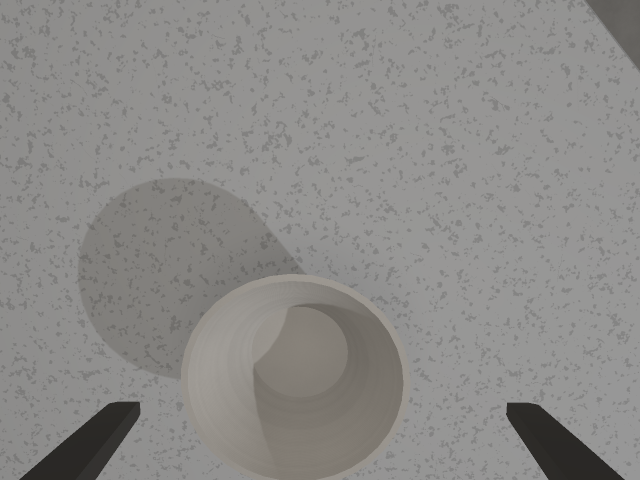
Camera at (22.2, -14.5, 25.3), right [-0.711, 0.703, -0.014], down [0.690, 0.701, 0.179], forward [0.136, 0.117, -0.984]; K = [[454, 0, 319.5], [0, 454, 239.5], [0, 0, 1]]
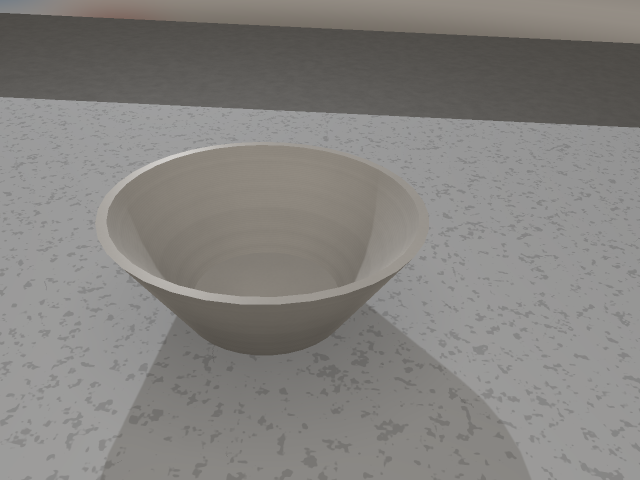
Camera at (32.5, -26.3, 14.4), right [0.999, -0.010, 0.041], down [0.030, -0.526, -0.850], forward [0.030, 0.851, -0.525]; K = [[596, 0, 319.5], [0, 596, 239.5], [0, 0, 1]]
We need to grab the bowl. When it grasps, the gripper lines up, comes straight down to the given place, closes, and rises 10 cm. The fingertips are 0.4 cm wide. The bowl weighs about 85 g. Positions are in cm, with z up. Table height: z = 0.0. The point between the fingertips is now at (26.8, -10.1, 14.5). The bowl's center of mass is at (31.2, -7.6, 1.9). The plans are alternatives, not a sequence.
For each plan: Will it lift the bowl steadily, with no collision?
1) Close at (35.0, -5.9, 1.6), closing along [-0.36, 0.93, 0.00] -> No
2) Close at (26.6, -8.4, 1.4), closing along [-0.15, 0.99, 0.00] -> No
